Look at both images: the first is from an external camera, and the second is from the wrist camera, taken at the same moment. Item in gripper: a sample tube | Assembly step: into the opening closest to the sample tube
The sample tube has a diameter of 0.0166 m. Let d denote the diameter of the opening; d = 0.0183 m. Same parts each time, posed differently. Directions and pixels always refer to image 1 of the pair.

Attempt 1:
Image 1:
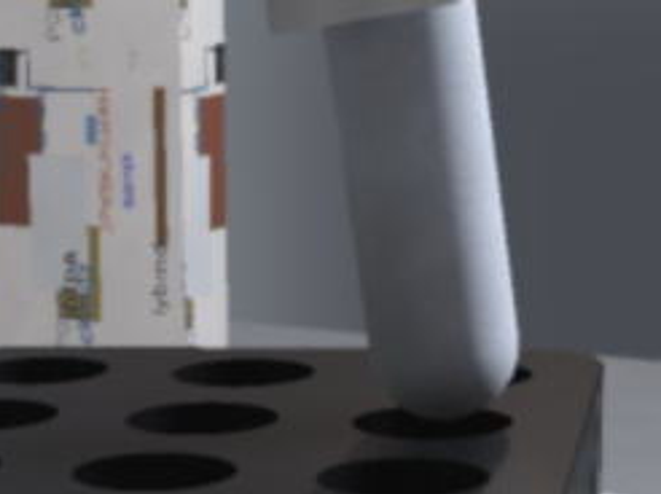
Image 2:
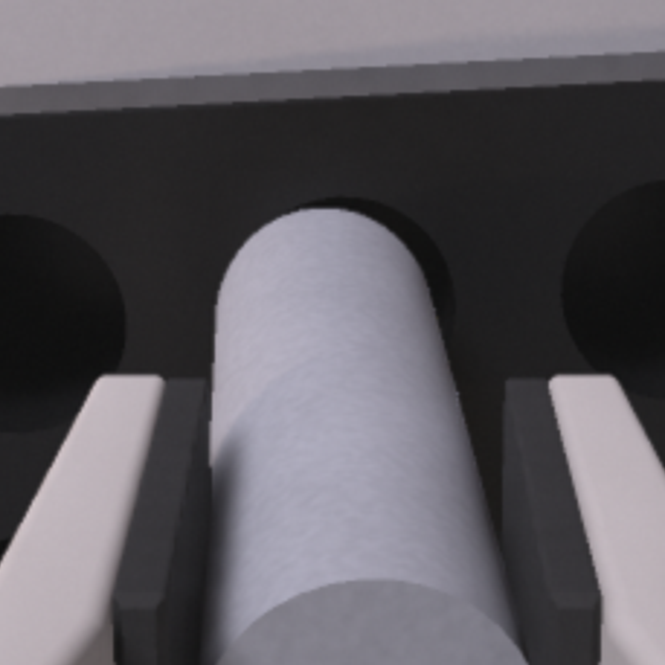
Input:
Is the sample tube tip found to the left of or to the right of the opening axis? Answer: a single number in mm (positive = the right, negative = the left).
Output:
2.3
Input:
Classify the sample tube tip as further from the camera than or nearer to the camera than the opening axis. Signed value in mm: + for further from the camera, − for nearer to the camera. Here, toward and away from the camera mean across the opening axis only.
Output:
1.5
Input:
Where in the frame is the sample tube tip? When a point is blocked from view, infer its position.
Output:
(452, 415)
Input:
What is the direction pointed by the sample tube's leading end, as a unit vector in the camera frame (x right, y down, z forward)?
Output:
[0.20, 0.94, 0.28]

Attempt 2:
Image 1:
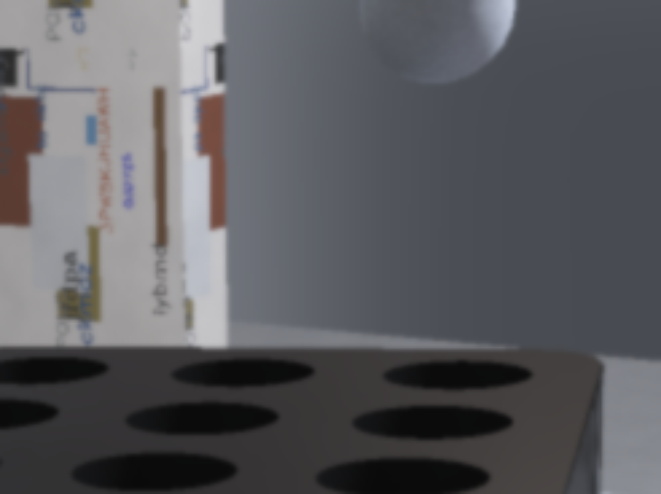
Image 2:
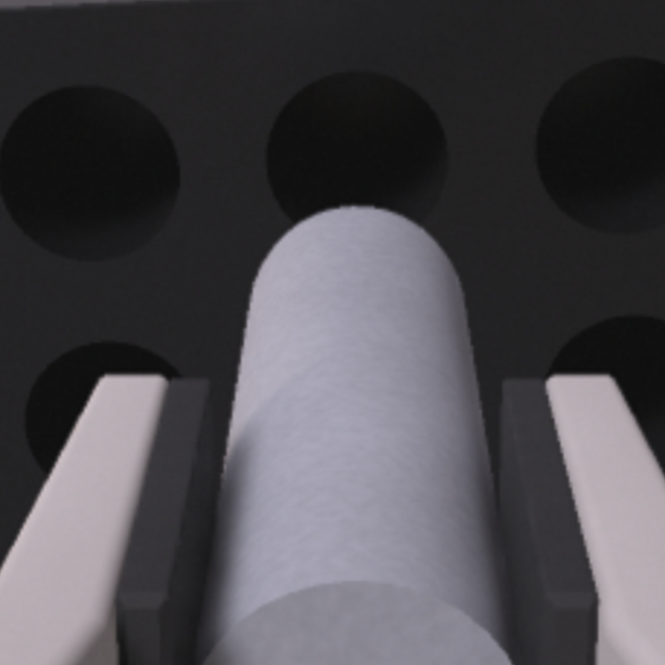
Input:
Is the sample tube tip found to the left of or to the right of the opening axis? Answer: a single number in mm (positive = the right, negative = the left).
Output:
0.0
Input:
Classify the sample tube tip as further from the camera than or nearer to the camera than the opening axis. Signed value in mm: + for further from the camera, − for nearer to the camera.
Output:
0.0
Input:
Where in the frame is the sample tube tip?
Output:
(436, 81)
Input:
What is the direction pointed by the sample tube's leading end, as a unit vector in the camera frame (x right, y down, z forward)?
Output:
[0.06, 0.95, 0.29]

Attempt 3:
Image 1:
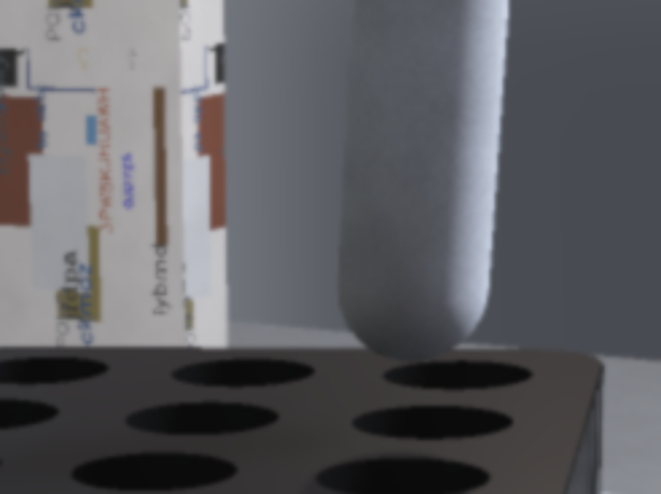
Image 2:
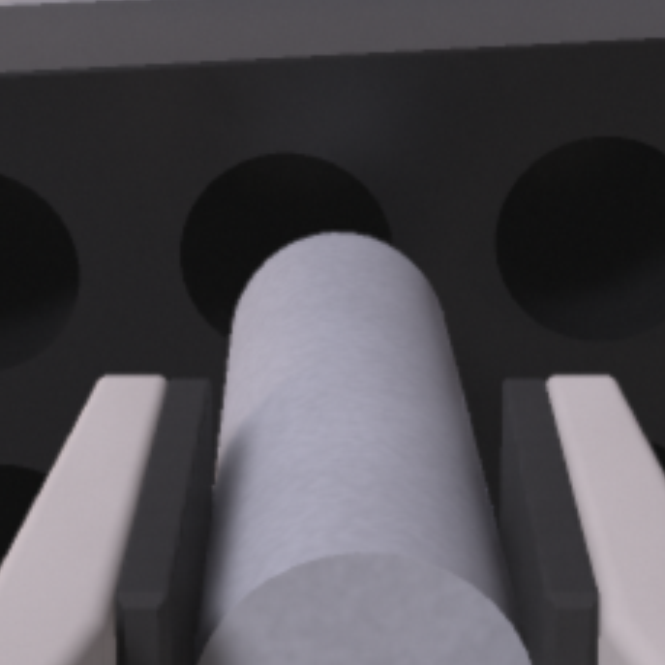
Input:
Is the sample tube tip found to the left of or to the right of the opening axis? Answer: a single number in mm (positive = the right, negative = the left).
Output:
-2.8
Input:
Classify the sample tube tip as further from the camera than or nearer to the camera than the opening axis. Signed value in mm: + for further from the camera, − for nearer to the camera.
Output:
-3.9
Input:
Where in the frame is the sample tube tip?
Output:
(408, 358)
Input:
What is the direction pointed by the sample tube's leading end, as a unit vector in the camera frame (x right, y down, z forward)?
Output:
[0.02, 0.94, 0.34]

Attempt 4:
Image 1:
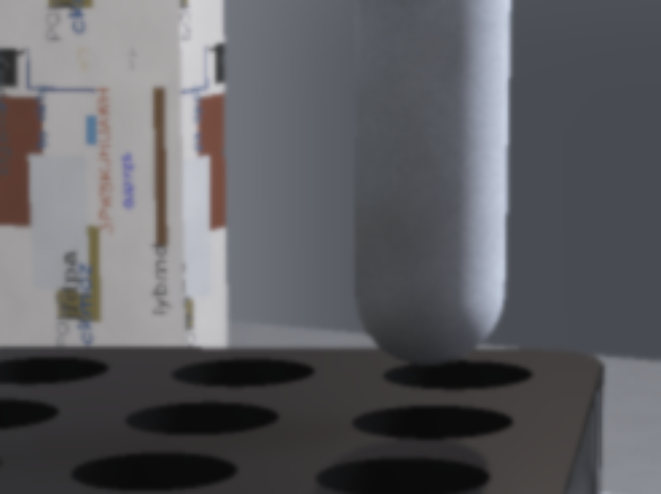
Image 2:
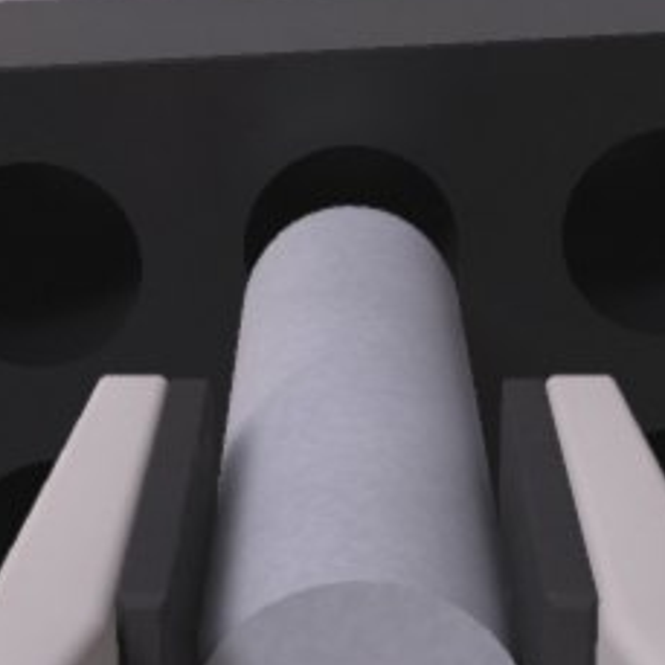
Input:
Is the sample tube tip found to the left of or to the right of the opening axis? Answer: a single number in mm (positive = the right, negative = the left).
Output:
-0.5
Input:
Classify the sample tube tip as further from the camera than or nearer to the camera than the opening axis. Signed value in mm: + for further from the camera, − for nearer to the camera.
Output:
0.2
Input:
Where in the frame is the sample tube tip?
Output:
(428, 362)
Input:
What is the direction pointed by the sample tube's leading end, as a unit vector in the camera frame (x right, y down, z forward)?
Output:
[0.06, 0.95, 0.30]

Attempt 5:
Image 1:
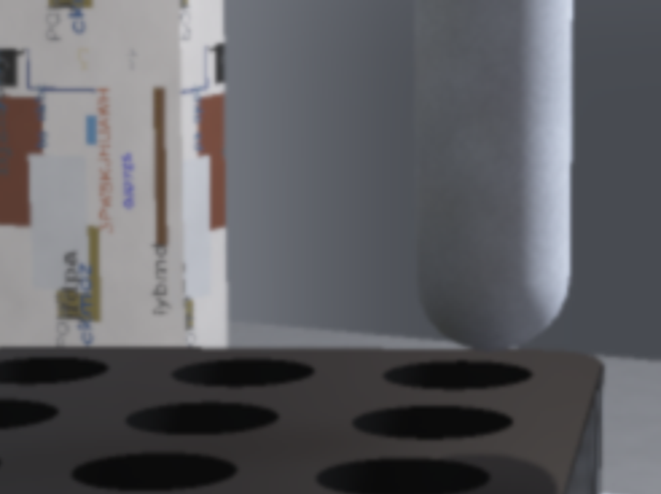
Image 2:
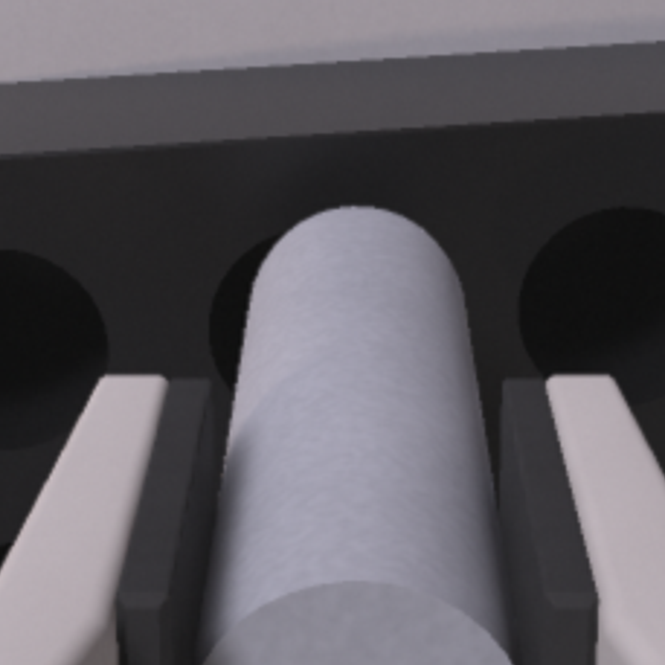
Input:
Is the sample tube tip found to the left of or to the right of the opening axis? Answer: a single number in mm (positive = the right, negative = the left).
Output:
6.5
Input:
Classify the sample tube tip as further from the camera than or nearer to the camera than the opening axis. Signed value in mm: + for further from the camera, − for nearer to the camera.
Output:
-4.3
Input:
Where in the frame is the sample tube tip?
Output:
(491, 349)
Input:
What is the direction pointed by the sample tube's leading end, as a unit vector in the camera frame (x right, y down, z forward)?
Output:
[0.06, 0.97, 0.23]
